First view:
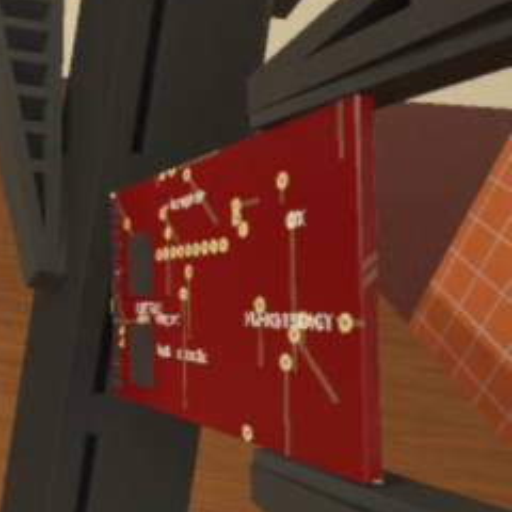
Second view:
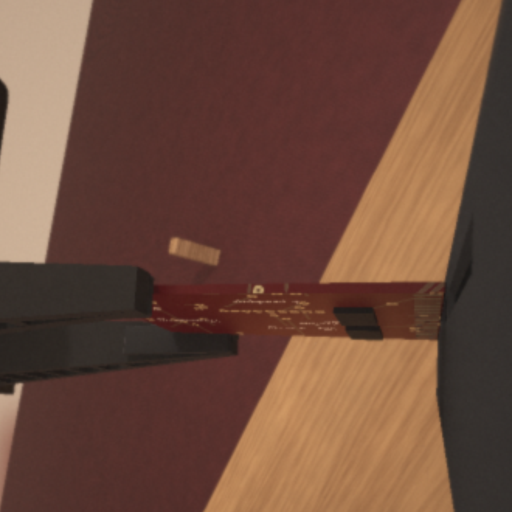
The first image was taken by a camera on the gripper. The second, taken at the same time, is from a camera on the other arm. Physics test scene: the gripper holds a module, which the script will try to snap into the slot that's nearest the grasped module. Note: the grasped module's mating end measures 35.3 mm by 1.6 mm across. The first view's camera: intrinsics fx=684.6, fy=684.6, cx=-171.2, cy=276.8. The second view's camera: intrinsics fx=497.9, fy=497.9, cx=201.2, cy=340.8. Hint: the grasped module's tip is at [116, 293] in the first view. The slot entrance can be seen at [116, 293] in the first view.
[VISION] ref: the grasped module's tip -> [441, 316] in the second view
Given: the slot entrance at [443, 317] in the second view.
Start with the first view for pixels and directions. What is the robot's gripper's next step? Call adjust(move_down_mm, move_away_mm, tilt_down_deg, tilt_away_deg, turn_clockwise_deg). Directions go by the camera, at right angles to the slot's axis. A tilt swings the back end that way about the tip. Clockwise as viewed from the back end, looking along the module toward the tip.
adjust(0.0, 0.1, 1, 1, 9)

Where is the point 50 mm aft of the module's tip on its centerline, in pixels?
[300, 288]

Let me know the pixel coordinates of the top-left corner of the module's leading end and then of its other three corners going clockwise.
[110, 194], [119, 194], [122, 393], [113, 393]

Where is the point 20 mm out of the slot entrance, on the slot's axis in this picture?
[169, 293]

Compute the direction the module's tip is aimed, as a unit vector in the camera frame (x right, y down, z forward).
[0.04, 0.03, 1.00]

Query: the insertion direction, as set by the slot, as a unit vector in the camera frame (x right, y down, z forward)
[0.03, 0.02, 1.00]

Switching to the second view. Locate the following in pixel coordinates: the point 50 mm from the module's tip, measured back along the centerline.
[174, 312]

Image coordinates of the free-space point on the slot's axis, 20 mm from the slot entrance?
[322, 317]

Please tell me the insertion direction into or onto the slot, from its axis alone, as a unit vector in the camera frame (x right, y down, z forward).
[0.91, 0.02, -0.42]

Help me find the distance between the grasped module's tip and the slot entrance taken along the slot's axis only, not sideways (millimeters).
0.3 mm

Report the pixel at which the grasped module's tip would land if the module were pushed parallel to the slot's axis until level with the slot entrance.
[443, 316]

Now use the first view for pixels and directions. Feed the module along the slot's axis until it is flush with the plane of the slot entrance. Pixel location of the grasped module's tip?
[115, 293]
